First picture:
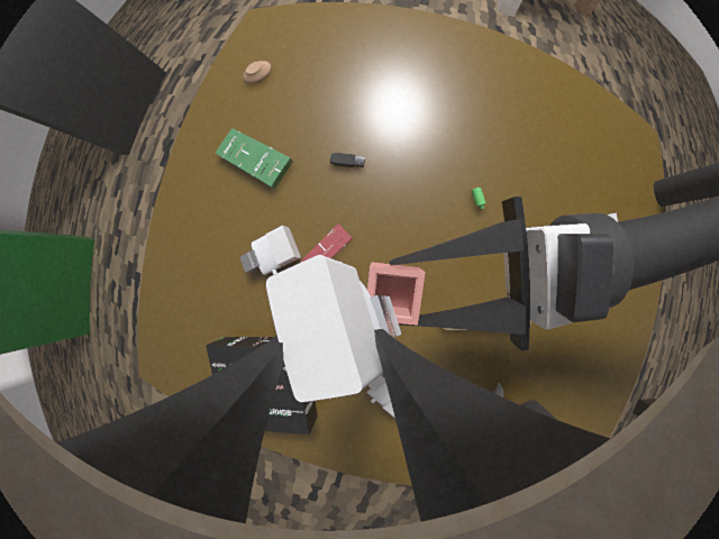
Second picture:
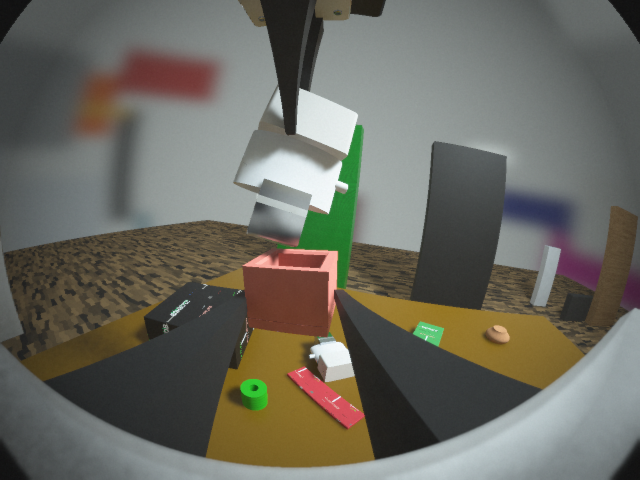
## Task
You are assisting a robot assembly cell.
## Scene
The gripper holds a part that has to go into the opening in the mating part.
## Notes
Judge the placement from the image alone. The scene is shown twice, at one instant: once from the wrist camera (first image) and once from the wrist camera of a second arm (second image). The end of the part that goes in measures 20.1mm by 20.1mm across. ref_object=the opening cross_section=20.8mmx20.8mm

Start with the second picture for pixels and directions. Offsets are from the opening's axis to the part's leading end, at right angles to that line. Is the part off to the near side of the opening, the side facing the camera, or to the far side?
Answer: far

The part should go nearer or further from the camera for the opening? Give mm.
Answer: Nearer, 10.9 mm.

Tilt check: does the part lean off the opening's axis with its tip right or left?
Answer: Left

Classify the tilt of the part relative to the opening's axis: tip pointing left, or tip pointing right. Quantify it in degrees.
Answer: Left, 17°

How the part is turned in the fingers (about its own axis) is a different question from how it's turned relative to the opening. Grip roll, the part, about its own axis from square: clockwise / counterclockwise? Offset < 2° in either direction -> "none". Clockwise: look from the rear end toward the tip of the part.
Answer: Counterclockwise

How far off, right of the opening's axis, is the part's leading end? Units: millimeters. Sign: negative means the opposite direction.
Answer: -10.0

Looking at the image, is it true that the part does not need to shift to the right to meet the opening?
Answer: No

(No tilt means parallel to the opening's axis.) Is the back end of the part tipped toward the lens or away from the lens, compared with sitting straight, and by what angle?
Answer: Away from the lens, 13°

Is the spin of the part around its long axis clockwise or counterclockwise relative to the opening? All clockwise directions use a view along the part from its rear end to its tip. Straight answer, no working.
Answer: Counterclockwise

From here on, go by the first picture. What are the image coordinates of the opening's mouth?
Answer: [394, 296]

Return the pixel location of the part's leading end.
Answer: [378, 321]

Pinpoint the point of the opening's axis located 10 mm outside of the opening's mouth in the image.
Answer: [395, 300]

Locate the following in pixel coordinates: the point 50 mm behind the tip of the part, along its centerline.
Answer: [334, 328]

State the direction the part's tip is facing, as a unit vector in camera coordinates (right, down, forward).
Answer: [0.36, 0.13, 0.92]

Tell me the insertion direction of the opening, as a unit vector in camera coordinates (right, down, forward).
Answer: [0.09, -0.11, 0.99]

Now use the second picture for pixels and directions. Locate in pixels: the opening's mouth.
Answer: [295, 257]

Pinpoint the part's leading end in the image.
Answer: [269, 240]

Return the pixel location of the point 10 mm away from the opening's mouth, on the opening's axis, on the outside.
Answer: [294, 231]

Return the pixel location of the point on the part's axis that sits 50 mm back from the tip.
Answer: [302, 136]

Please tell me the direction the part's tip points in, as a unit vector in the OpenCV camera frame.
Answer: [-0.26, 0.96, -0.10]

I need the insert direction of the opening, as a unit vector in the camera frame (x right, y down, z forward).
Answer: [-0.01, 0.98, 0.17]

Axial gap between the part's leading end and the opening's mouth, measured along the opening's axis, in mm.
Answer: 4.9 mm

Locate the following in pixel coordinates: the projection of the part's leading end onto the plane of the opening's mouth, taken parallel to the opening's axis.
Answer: [269, 252]

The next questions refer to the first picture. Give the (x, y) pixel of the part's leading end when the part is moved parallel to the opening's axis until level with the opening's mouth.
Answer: [378, 318]
